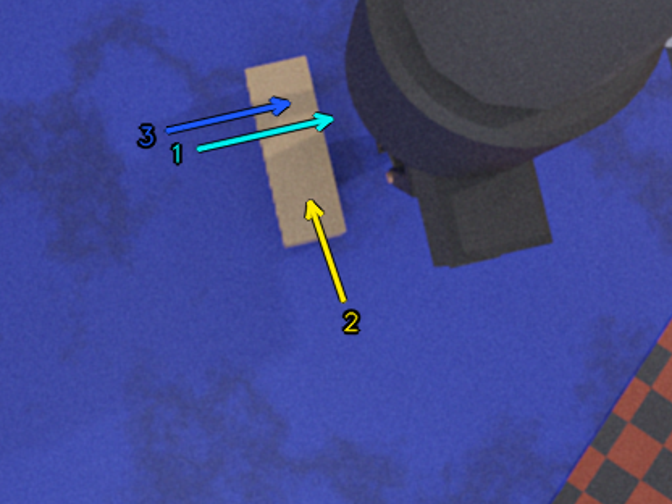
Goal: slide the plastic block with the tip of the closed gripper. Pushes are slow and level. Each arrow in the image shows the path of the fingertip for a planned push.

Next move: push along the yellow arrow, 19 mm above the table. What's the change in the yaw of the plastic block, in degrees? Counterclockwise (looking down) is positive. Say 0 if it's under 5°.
0
